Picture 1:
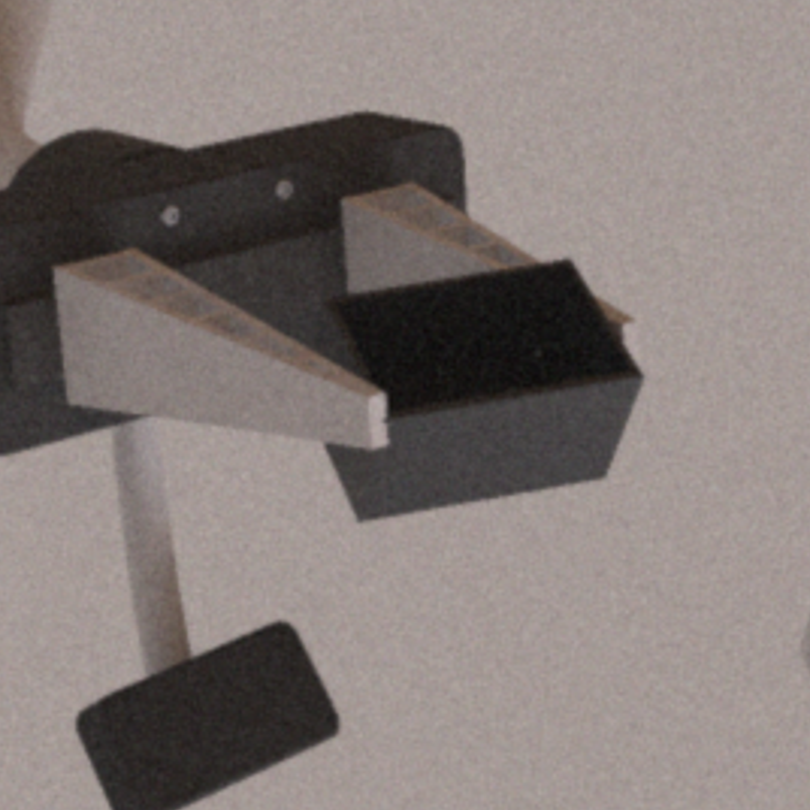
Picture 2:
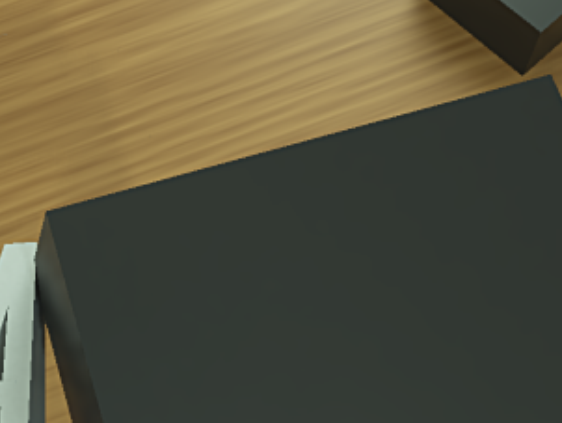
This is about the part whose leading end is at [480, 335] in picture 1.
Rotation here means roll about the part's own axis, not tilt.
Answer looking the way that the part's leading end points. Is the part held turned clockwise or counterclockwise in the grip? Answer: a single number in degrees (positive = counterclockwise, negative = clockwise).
12.9
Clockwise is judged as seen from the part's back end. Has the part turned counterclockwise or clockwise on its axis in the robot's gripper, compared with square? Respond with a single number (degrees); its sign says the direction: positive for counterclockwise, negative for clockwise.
12.9
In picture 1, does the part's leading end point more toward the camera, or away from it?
Toward
